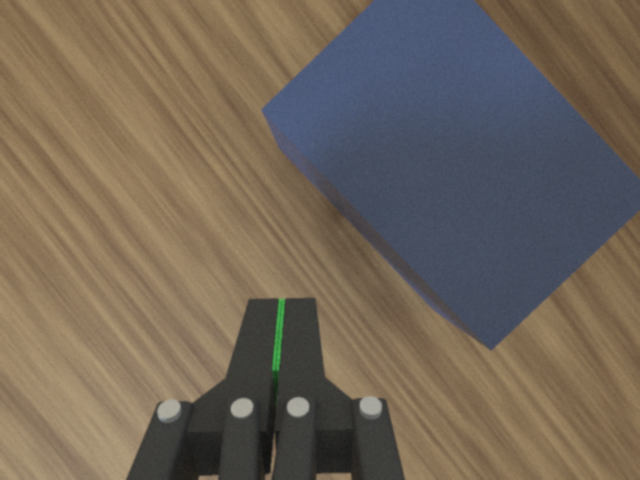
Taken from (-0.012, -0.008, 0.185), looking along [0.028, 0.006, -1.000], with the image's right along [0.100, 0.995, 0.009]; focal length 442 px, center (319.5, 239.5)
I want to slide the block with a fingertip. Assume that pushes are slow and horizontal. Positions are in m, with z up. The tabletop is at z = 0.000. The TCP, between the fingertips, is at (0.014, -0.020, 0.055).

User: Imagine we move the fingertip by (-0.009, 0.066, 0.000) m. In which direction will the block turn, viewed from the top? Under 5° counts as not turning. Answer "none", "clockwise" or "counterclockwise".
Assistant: counterclockwise
